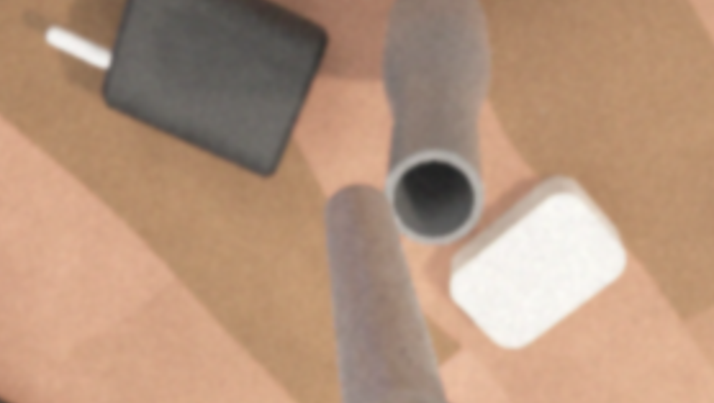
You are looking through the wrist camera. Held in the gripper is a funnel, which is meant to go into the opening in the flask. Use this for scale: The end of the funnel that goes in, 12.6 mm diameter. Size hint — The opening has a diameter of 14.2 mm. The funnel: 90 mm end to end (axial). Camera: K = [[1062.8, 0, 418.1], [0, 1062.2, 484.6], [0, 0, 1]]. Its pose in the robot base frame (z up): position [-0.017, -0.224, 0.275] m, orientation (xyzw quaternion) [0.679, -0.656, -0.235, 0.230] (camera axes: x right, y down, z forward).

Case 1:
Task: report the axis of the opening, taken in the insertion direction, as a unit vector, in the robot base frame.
[0.00, 0.00, -1.00]
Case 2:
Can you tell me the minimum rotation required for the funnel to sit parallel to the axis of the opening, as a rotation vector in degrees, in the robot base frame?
[-9, 6, 0]
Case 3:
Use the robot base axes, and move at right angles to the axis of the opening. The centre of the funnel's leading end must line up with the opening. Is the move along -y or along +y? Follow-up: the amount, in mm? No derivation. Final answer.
-y, 11.2 mm
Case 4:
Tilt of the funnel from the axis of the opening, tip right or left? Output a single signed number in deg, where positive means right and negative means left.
-9
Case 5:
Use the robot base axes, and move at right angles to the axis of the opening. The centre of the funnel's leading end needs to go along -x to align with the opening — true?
yes
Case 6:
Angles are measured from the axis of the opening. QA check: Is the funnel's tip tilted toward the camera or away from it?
The tip is tilted 5° toward the camera.
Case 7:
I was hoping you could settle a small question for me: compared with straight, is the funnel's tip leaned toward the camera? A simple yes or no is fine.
Yes
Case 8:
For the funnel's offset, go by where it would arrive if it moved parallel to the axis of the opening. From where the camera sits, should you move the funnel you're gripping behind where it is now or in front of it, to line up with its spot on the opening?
Behind
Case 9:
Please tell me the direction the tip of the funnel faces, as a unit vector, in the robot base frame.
[0.10, 0.16, -0.98]
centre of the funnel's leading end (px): (358, 214)
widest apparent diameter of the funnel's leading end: 69 px
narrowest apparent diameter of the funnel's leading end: 61 px
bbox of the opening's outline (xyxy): [392, 159, 475, 237]
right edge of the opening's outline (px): (474, 203)
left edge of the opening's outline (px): (392, 196)
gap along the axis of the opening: 27.2 mm
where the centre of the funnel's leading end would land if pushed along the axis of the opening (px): (368, 145)
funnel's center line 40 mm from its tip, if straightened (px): (336, 359)
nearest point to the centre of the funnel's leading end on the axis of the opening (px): (432, 273)
